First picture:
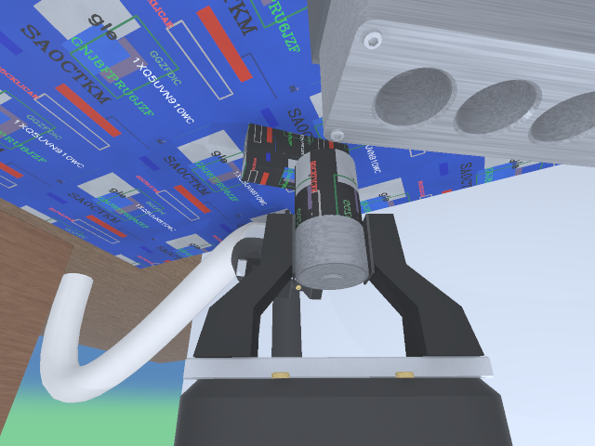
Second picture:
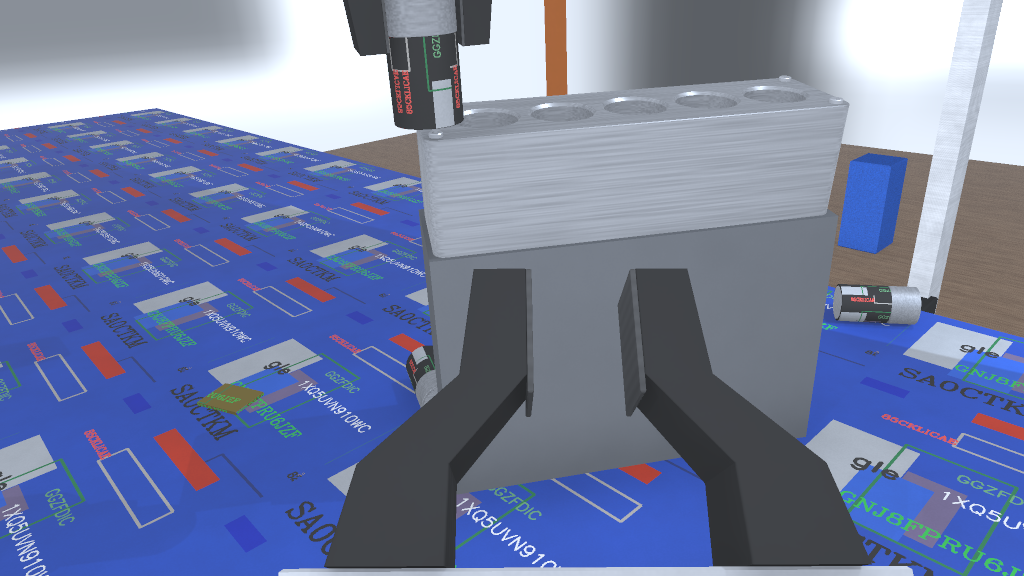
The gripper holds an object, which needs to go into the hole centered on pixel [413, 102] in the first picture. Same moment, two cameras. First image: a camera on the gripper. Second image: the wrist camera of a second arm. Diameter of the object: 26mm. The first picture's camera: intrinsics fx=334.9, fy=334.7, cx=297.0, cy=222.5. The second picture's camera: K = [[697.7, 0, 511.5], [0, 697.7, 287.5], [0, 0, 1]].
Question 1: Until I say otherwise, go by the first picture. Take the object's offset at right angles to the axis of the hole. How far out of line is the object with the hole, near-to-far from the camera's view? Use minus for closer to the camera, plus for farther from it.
+19.0 mm

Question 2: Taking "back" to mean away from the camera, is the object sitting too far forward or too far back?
too far back

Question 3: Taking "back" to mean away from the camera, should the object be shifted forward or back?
forward

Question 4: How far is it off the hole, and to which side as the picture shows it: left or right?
37.2 mm to the left

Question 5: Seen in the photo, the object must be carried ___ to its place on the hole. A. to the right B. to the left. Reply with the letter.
A

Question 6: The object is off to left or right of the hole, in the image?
Left

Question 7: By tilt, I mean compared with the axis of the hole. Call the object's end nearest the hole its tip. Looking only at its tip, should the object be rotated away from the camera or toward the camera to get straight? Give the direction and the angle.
Toward the camera, 3.8°
